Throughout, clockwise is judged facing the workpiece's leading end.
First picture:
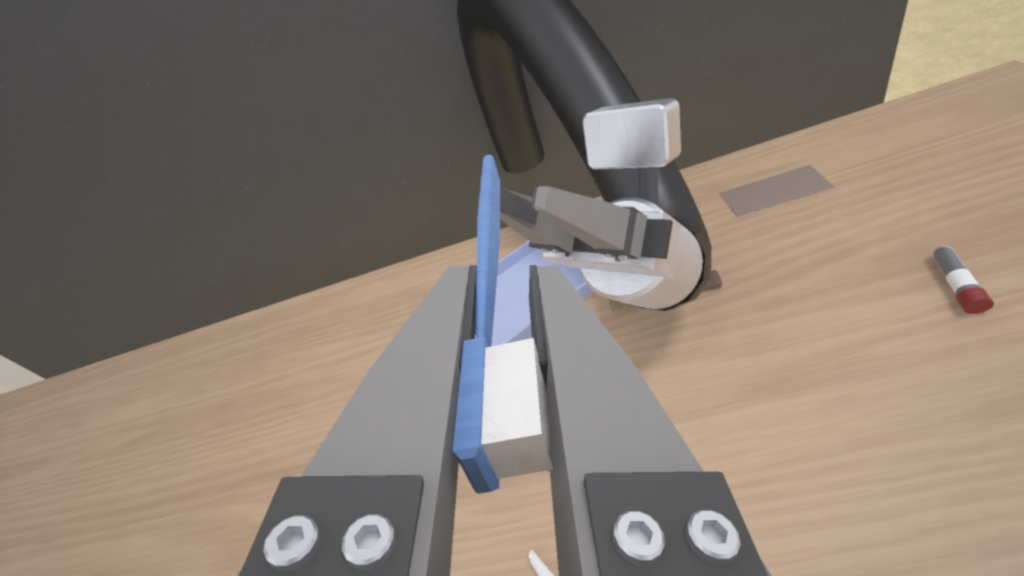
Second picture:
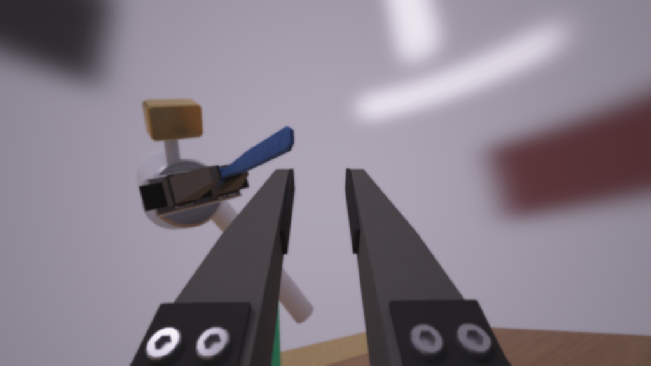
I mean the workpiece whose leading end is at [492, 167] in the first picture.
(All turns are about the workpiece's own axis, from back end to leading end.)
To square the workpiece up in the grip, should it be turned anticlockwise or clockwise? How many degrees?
15° anticlockwise

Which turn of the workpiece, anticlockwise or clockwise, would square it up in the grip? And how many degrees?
15° anticlockwise

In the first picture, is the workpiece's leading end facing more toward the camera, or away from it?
Away
